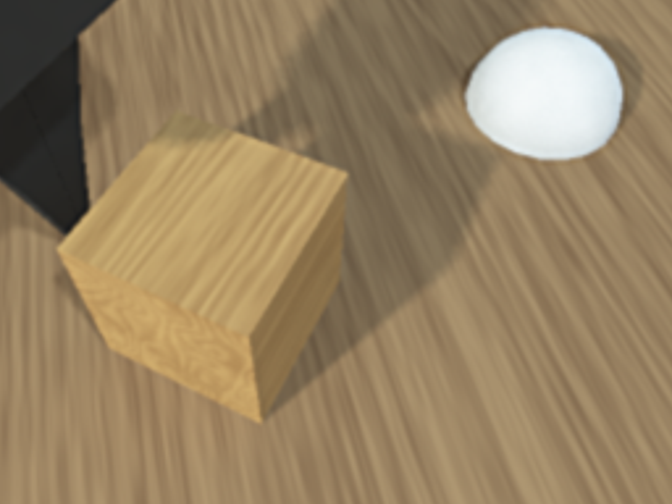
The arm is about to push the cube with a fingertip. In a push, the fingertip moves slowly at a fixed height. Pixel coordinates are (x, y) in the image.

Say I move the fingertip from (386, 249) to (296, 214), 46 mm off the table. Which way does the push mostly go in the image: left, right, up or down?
left

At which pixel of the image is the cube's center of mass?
(218, 267)

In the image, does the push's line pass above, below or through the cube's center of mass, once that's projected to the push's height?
Above it

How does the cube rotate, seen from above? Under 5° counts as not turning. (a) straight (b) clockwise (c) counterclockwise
c
